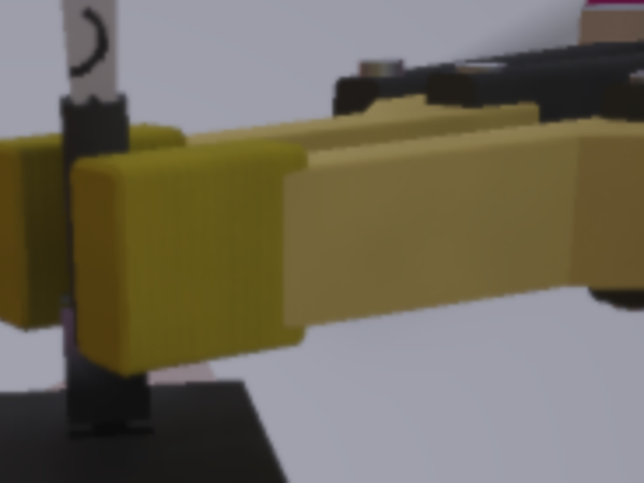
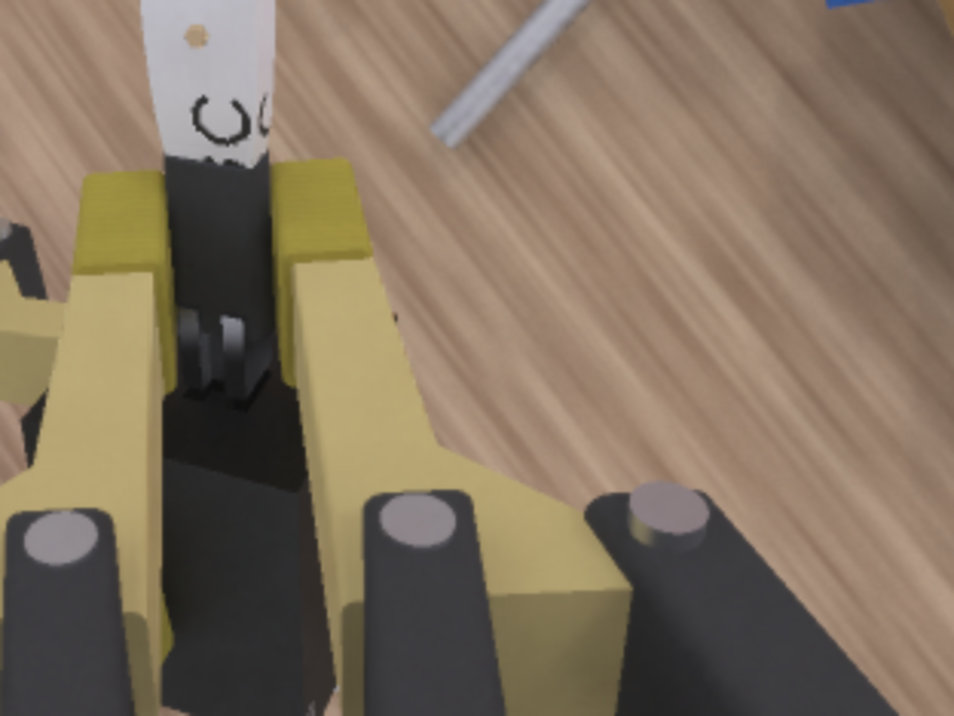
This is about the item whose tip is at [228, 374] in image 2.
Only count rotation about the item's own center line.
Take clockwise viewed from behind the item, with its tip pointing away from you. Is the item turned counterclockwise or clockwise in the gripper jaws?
Clockwise
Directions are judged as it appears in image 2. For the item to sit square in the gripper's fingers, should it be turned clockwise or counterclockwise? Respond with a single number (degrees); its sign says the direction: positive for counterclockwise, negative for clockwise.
25
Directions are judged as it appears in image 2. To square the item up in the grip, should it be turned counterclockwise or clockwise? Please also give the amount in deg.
25° counterclockwise
